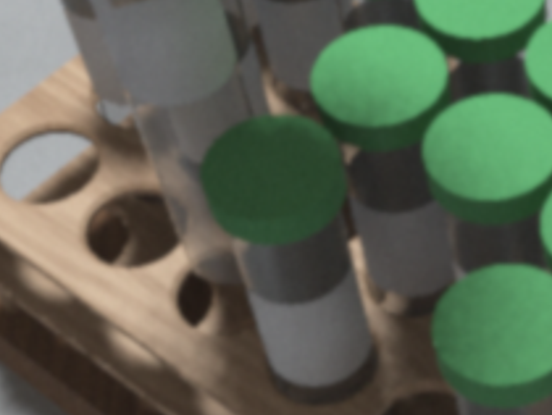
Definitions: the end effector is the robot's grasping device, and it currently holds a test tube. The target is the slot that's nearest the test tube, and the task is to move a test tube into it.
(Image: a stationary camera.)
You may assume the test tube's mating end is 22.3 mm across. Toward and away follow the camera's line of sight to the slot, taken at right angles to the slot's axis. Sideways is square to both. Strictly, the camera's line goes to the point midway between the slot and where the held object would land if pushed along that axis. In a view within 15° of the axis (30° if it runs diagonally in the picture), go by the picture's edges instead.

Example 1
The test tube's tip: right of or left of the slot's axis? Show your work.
Lower end at (238, 246), slot at (227, 290)
Gap along the axis ≈ 15.0 mm
Pushed straight in, it lands at (251, 287)
Its miss has a component of 23.8 px right
Scale that way ≈ 4.58 px/mm
Offset = 23.8 / 4.58 = 5.2 mm
So: Right
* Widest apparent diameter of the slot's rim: 107 px
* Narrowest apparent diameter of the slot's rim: 81 px
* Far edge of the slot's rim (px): (215, 251)
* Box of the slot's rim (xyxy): [174, 248, 279, 332]
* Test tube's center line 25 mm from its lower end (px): (213, 172)
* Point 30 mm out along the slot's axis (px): (199, 205)
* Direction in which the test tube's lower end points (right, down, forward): [0.00, 0.58, 0.82]
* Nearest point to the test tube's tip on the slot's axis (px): (213, 248)
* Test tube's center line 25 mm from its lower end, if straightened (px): (215, 172)
